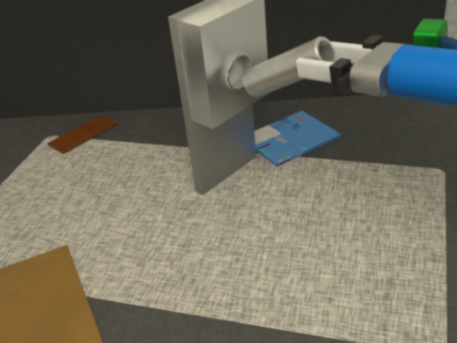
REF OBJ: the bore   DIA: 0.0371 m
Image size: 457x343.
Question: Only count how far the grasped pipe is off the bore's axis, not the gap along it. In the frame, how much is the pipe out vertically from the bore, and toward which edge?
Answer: 7 mm, toward the bottom edge
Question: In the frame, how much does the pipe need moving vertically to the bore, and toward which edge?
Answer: 7 mm, toward the top edge
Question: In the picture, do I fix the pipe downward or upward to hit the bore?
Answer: Fix it upward in the picture.
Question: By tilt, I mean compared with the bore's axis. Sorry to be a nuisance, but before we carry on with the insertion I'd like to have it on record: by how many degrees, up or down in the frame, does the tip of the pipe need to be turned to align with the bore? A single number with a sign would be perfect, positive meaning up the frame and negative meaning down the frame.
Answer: +30.1°
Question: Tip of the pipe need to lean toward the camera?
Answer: Yes
